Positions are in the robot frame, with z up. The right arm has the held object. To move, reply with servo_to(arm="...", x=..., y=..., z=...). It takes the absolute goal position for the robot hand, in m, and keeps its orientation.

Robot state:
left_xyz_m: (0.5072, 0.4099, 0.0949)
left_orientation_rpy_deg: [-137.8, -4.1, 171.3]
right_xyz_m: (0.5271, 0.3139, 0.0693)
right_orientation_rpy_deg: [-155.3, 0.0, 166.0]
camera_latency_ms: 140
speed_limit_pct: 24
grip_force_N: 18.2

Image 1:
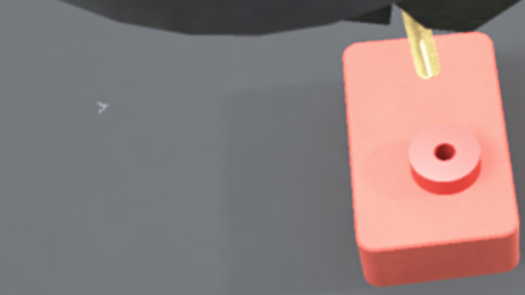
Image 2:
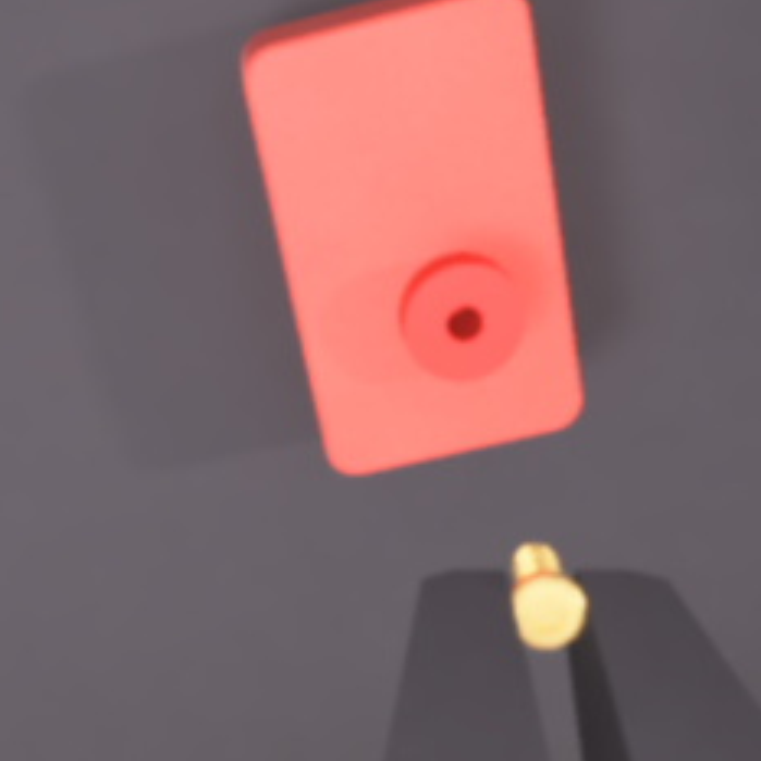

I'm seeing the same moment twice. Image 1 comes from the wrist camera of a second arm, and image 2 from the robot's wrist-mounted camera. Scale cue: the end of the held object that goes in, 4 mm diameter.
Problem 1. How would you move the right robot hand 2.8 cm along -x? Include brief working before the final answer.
Now at (0.5271, 0.3139, 0.0693)
Move by (-0.0280, 0.0000, 0.0000)
x: 0.5271 - 0.0280 = 0.4991
y: 0.3139 + 0.0000 = 0.3139
z: 0.0693 + 0.0000 = 0.0693
Answer: servo_to(arm="right", x=0.4991, y=0.3139, z=0.0693)

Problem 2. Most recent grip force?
18.2 N
